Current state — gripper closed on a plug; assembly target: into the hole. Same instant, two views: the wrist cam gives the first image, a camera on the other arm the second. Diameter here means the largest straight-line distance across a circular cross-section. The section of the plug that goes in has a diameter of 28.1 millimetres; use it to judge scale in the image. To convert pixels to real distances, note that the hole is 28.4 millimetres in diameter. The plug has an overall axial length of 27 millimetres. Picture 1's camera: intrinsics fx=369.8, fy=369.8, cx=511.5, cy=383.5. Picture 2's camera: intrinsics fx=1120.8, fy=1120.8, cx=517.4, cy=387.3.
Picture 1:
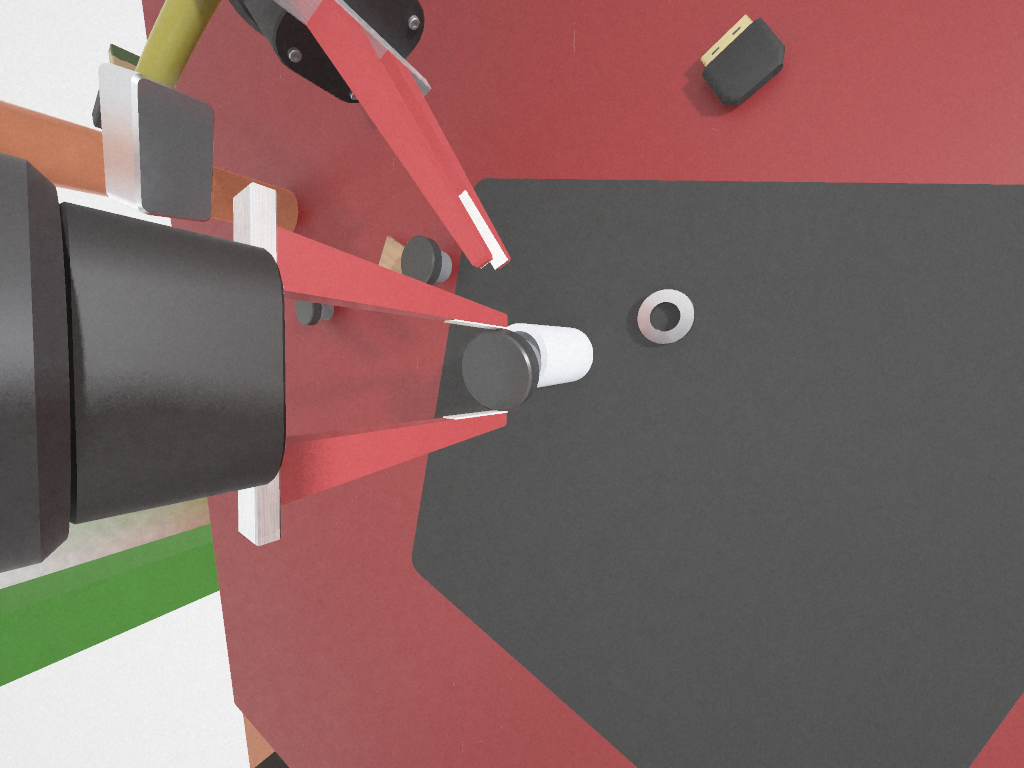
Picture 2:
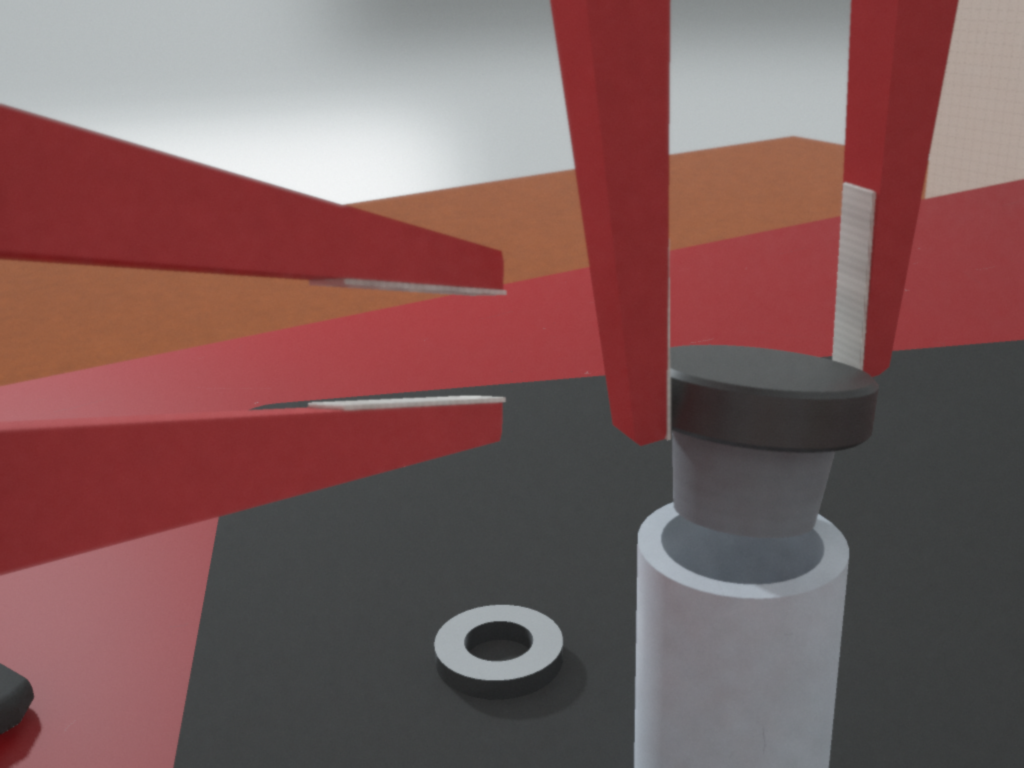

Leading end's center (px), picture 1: (520, 361)
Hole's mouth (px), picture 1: (518, 357)
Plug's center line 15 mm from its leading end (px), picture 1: (506, 367)
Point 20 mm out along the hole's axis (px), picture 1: (496, 357)
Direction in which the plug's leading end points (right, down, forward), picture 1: [0.48, -0.24, 0.84]
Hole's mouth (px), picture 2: (741, 541)
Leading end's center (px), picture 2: (743, 513)
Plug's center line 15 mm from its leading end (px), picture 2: (753, 432)
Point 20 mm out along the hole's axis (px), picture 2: (747, 438)
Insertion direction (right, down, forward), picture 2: [0.03, 0.93, 0.38]
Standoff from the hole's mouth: 3.5 mm
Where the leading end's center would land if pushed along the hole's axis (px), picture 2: (742, 530)
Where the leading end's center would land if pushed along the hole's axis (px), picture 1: (523, 361)

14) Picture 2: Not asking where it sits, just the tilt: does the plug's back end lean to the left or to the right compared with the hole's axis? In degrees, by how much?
4° right

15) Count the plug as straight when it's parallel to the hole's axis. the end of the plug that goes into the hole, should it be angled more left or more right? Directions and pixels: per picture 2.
right

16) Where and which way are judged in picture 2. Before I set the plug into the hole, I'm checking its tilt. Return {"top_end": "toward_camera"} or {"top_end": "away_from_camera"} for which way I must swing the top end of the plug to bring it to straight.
{"top_end": "toward_camera"}

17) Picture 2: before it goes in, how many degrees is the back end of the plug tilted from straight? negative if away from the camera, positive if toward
-10°

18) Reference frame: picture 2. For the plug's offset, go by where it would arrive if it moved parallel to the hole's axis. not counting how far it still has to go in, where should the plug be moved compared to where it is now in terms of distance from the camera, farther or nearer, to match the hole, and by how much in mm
nearer, 4.1 mm

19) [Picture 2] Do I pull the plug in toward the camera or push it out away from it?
Pull it in toward the camera, 4.1 mm.

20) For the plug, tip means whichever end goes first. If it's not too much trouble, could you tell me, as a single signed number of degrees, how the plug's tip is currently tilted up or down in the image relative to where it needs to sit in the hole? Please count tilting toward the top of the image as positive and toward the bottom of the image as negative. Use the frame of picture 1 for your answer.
+9°

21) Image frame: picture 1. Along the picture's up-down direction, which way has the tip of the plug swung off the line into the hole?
Upward

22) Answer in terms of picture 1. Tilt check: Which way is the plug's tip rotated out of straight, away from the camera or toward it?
The tip is rotated 6° away from the camera.

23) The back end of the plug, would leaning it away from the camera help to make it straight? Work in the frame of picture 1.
Yes
